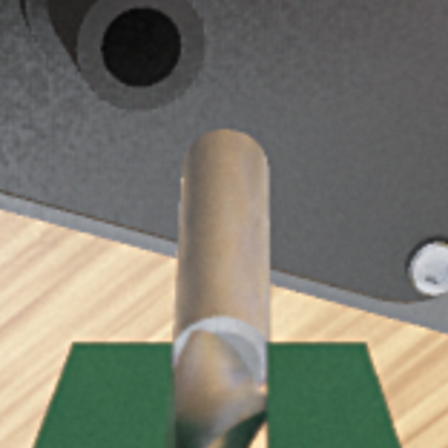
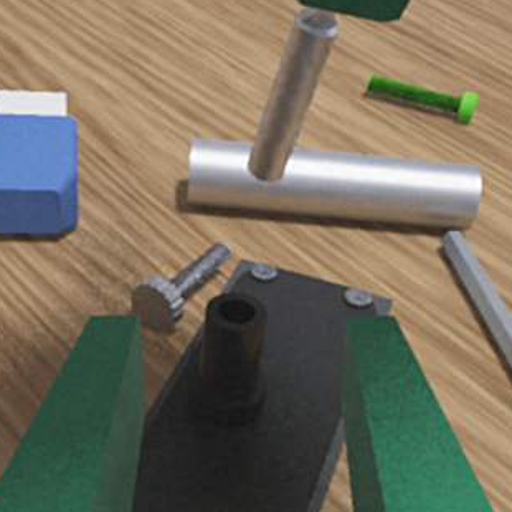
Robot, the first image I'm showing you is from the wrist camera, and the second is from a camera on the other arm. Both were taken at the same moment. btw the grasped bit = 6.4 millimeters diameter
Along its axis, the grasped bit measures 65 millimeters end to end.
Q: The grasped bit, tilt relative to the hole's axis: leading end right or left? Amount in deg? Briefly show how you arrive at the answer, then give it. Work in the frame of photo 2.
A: Leading end at (264, 171)
20 mm back along its center line: (299, 71)
If it were straight, that would be at (280, 52)
The difference has a component of 21.4 px right
At about 6.72 px/mm, that's 21.4 / 6.72 = 3.2 mm
Its tail end leans asin(3.2 / 20) = 9° that way, so its leading end points left
So: left, 9°
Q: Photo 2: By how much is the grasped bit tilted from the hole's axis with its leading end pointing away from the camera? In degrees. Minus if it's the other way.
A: 13
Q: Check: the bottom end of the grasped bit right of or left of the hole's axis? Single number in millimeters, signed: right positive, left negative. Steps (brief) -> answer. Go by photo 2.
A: Leading end at (264, 171), hole at (236, 311)
Gap along the axis ≈ 28.4 mm
Pushed straight in, it lands at (246, 308)
Its miss has a component of 9.2 px right
Scale that way ≈ 5.48 px/mm
Offset = 9.2 / 5.48 = 1.7 mm
So: 1.7
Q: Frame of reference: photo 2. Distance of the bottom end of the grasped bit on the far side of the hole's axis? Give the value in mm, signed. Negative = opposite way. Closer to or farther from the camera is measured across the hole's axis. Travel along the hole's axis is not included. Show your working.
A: Photo 2: leading end at (264, 171), hole at (236, 311)
Photo 1: leading end at (225, 165), hole at (141, 47)
Let g be the gap along the axis, d the offset away from photo 2's camera, and s the offset to the right in photo 2
s ≈ 1.7 mm
In photo 2 it looks 23.3 mm out along the axis: 0.8 g + 0.6 d = 23.3
In photo 1 it looks -0.3 mm across the axis (right is positive): 0.74 d - 0.67 s = -0.3
Solving: g = 28.3 mm, d = 1.1 mm
So: 1.1
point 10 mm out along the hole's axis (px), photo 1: (164, 77)
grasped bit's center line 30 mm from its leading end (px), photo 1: (221, 372)
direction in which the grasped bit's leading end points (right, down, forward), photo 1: [0.00, -0.55, 0.84]
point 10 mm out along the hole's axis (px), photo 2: (242, 266)
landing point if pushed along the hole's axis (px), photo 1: (151, 67)
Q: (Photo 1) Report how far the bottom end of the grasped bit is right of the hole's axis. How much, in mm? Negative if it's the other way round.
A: 0.9
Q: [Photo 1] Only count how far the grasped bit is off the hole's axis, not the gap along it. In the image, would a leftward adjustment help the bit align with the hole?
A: Yes
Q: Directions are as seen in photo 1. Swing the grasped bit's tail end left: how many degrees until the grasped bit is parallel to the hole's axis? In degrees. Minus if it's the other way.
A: -13
